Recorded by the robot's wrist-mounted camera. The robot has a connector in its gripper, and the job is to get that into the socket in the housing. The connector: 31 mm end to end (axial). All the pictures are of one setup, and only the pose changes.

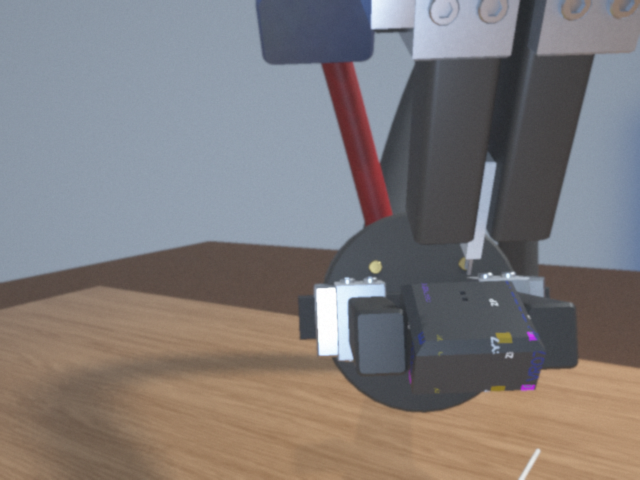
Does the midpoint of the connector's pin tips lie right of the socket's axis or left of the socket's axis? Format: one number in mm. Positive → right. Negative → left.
0.0
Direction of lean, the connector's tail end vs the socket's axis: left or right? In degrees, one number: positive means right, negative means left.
0

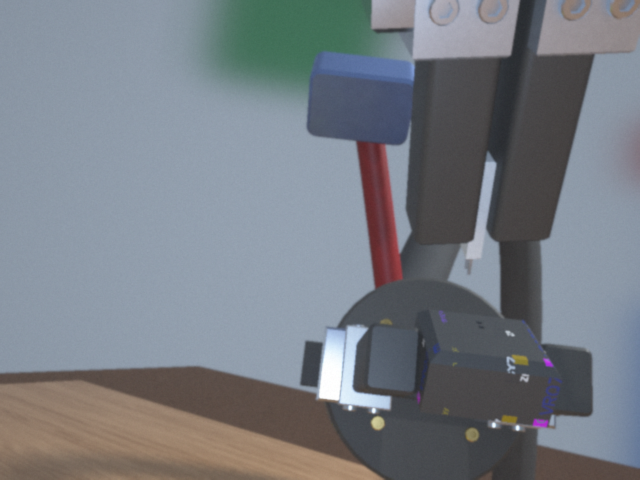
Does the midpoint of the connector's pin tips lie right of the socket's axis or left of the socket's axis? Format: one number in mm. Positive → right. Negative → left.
-5.9
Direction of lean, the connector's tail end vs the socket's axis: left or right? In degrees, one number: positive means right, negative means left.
-2

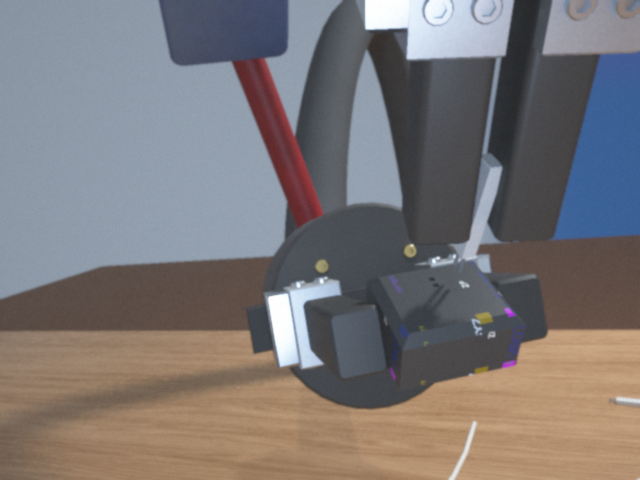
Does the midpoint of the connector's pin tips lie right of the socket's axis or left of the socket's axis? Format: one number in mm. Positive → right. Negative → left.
+5.3
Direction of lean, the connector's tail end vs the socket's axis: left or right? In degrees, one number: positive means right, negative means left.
+7
